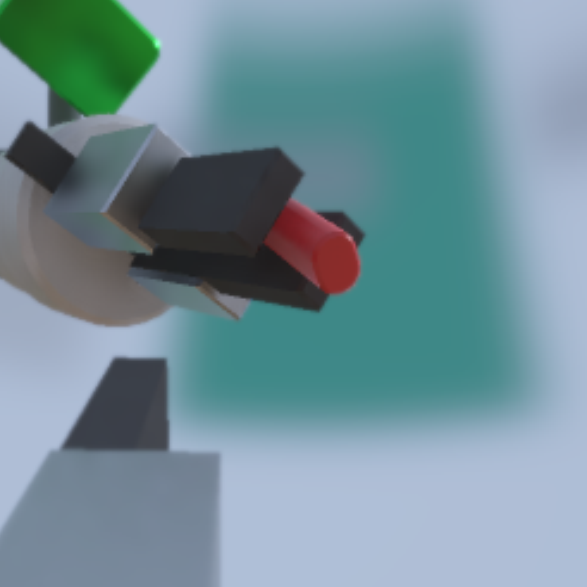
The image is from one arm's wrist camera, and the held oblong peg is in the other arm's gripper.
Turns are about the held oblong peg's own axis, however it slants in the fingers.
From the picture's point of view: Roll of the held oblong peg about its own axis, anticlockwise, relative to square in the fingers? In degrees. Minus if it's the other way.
-26
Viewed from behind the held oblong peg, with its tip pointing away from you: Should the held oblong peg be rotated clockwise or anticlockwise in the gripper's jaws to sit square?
Clockwise
